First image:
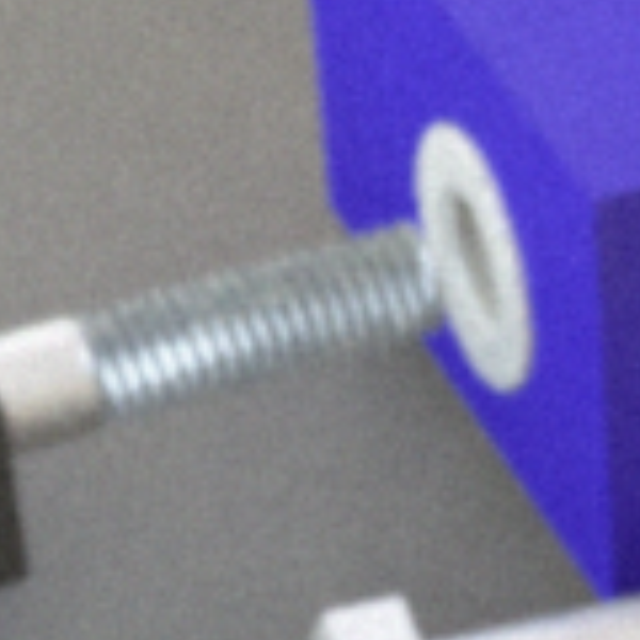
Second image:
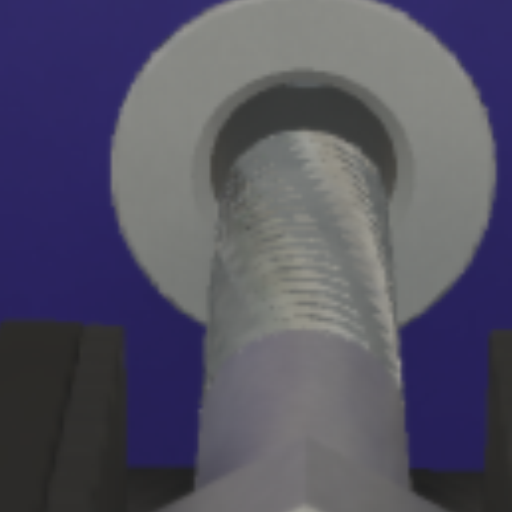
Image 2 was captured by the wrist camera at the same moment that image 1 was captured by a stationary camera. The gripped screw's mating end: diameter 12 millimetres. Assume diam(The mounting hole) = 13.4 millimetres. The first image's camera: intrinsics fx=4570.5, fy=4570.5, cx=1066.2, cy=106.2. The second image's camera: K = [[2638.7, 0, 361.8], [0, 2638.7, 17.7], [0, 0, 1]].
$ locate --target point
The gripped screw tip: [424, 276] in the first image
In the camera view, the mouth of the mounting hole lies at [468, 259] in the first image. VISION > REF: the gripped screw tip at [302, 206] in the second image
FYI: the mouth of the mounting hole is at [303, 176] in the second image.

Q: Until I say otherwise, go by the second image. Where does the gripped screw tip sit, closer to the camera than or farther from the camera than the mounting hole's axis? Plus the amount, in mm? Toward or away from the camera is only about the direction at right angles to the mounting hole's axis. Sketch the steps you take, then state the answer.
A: The second image: tip at [302, 206], mounting hole at [303, 176]
The first image: tip at [424, 276], mounting hole at [468, 259]
Let g be the gap along the axis, d the offset away from the second image's camera, and s the offset to the right in the second image
s ≈ 0.0 mm
In the second image it looks 2.1 mm out along the axis: 0.34 g + 0.94 d = 2.1
In the first image it looks 4.6 mm out along the axis: 0.96 g + 0.16 d - 0.22 s = 4.6
Solving: g = 4.7 mm, d = 0.5 mm
Final answer: Farther, 0.5 mm
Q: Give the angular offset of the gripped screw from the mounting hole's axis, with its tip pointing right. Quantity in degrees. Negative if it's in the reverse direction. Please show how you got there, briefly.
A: Tip at [302, 206]
30 mm back along its center line: [302, 384]
If it were straight, that would be at [298, 384]
The difference has a component of 3.8 px right
At about 17.0 px/mm, that's 3.8 / 17.0 = 0.2 mm
Its rear end leans asin(0.2 / 30) = 0° that way
Final answer: 0
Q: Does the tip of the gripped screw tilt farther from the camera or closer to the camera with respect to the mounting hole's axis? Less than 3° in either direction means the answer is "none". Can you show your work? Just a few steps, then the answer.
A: Tip at [302, 206]
30 mm back along its center line: [302, 384]
If it were straight, that would be at [298, 384]
The difference has a component of 0.2 px closer to the camera
At about 15.65 px/mm, that's 0.2 / 15.65 = 0.0 mm
Its rear end leans asin(0.0 / 30) = 0° that way
Final answer: none
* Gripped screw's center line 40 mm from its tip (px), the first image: [35, 388]
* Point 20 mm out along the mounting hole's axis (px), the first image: [278, 313]
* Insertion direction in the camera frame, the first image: [0.88, -0.25, 0.40]
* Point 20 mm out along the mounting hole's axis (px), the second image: [301, 281]
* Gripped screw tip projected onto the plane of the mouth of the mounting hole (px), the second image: [303, 183]
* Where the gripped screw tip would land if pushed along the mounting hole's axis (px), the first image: [468, 264]
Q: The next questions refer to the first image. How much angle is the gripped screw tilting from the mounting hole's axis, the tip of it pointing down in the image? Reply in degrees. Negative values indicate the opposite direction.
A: 0
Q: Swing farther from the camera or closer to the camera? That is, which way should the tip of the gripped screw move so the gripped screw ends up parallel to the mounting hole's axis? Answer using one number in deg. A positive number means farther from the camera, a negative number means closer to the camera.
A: 0
